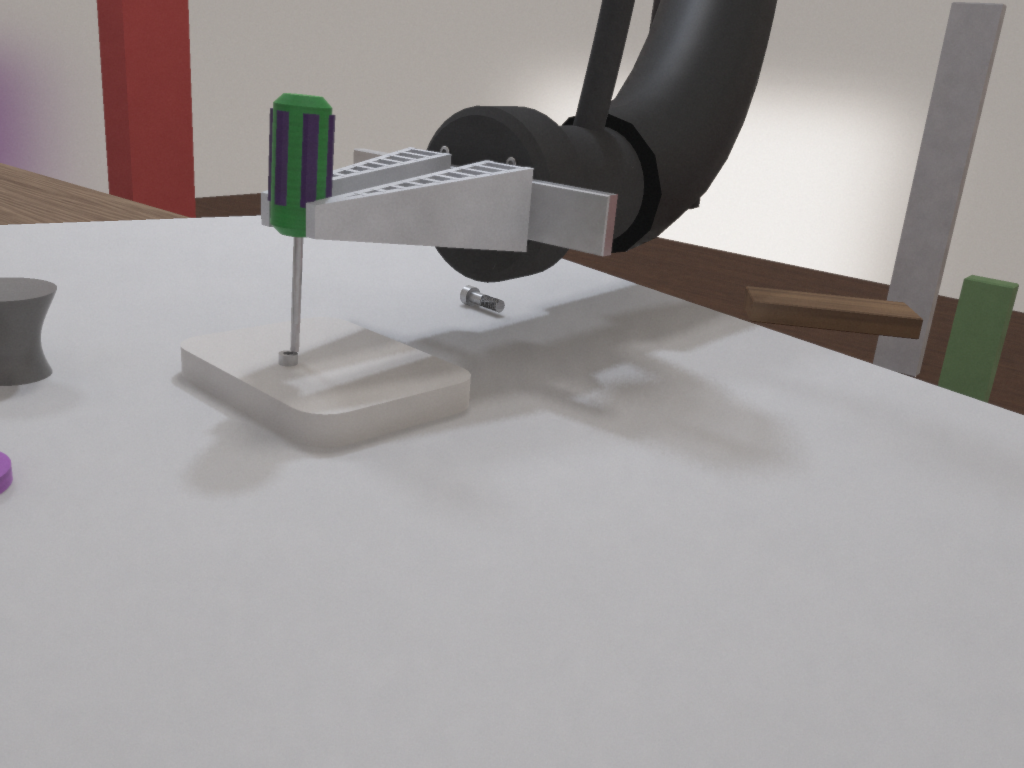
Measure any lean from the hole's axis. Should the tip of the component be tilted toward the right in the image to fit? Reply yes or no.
yes
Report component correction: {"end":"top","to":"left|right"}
{"end":"top","to":"left"}
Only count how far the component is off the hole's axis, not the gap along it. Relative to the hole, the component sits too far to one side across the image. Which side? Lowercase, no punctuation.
right
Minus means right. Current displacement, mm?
-2.1 mm
